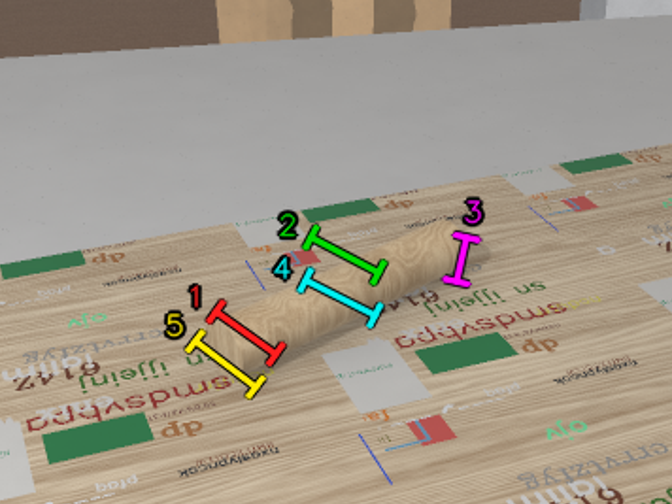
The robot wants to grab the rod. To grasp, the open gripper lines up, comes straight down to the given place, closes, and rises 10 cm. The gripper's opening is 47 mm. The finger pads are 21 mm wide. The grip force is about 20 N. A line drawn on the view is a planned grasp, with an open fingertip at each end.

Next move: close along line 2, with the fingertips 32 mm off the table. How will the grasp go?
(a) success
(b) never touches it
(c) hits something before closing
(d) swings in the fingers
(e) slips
b
